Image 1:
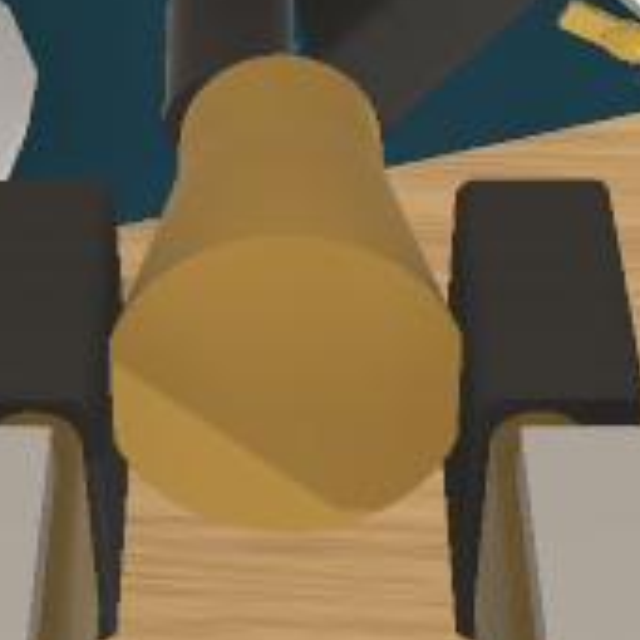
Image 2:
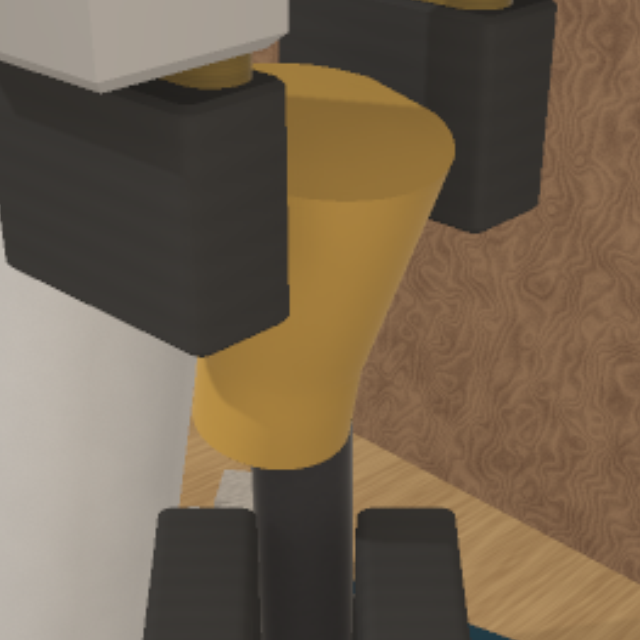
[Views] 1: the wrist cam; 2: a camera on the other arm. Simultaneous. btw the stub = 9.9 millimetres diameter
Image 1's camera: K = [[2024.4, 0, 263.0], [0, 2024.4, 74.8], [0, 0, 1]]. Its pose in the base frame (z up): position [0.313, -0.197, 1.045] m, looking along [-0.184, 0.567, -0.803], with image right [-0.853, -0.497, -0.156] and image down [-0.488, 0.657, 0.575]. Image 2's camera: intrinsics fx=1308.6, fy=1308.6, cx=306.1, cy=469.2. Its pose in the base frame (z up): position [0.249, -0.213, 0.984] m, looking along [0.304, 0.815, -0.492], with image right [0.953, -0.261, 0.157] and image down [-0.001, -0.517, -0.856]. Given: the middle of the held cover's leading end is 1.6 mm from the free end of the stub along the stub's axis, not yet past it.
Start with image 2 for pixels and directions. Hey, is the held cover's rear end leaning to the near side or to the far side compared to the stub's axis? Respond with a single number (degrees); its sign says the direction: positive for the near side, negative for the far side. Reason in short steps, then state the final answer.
If it were straight, the held cover would be seen about 59° from end-on
It's seen about 51° from end-on
Its rear end leans 59 - 51 = 8° to the near side, so its leading end points to the far side
Final answer: +8
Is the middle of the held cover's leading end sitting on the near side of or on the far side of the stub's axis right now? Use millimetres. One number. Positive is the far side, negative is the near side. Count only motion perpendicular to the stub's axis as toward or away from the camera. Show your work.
Image 2: leading end at [271, 419], stub at [300, 419]
Image 1: leading end at [280, 141], stub at [230, 125]
Let g be the gap along the axis, d the offset away from image 2's camera, and s the offset to the right in image 2
s ≈ -2.7 mm
In image 2 it looks 0.1 mm out along the axis: 0.86 g + 0.51 d + 0.01 s = 0.1
In image 1 it looks 3.6 mm across the axis (right is positive): -0.68 d - 0.74 s = 3.6
Solving: g = 1.5 mm, d = -2.4 mm
Final answer: -2.4
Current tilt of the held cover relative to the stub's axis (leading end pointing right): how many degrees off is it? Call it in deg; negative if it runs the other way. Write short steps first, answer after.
Leading end at [271, 419]
20 mm back along its center line: [298, 233]
If it were straight, that would be at [262, 215]
The difference has a component of 35.3 px right
At about 11.98 px/mm, that's 35.3 / 11.98 = 2.9 mm
Its rear end leans asin(2.9 / 20) = 8° that way, so its leading end points left
Final answer: -8
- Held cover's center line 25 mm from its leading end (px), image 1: [284, 344]
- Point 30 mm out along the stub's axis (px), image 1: [230, 447]
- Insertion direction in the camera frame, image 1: [-0.01, -0.65, 0.76]
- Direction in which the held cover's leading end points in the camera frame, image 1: [0.00, -0.48, 0.88]
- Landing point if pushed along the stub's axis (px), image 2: [271, 434]
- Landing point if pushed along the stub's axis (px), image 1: [279, 126]
